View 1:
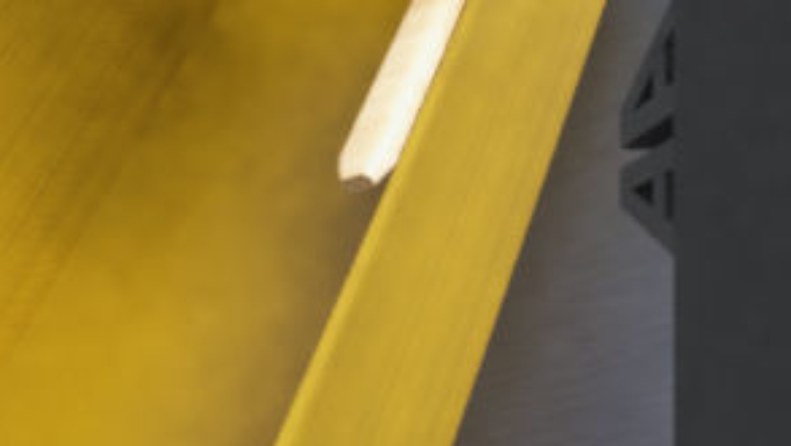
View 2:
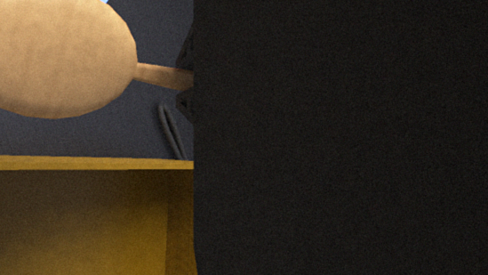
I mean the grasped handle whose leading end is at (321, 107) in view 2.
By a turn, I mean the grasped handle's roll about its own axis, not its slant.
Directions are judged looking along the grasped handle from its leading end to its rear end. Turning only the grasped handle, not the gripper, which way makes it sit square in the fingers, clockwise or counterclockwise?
clockwise
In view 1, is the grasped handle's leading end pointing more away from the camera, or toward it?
toward
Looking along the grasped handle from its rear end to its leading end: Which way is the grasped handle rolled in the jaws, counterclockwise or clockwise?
clockwise
